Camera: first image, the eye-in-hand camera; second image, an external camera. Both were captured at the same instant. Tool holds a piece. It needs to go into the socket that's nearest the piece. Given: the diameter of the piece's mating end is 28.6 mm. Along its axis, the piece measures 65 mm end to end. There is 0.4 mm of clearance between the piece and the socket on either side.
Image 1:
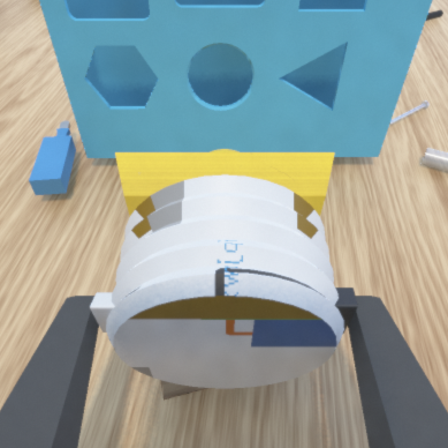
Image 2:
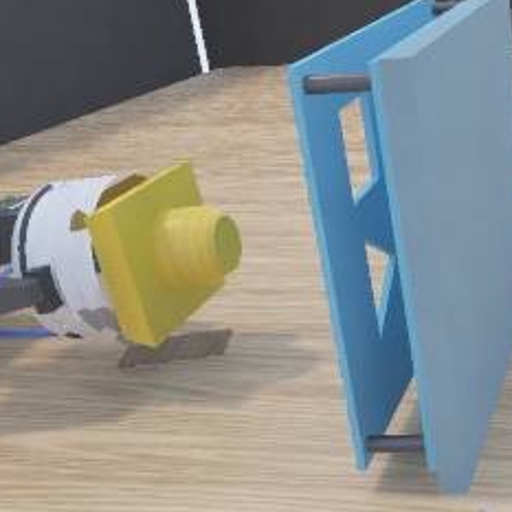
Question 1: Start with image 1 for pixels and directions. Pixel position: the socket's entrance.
[220, 78]
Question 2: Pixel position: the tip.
[224, 172]
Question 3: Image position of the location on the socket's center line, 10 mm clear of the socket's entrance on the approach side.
[220, 89]
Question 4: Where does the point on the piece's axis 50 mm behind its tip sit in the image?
[224, 298]
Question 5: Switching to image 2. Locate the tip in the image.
[227, 243]
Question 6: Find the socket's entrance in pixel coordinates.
[408, 228]
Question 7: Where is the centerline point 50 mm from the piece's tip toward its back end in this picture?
[100, 257]
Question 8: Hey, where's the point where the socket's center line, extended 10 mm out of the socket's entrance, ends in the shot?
[380, 229]
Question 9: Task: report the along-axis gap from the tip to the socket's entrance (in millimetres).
66.2 mm
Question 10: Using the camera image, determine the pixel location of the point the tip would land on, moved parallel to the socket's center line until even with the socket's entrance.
[408, 235]
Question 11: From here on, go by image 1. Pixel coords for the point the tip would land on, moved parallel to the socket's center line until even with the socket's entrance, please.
[223, 83]
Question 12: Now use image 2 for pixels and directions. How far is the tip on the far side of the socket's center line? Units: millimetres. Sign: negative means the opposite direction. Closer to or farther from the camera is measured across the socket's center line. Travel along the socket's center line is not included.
-0.5
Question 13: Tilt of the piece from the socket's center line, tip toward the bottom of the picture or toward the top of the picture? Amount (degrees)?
up, 4°
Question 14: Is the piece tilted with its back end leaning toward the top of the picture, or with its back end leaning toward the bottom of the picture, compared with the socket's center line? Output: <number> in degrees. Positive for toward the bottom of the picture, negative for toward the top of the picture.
4
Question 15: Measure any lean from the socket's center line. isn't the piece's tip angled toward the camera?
yes
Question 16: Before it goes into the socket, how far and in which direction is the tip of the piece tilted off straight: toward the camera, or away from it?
2° toward the camera
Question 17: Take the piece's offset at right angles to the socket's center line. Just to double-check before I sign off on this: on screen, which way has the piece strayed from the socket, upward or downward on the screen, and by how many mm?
Downward, 2.5 mm
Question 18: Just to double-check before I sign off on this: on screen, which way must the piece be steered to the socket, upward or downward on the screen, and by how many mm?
Upward, 2.5 mm
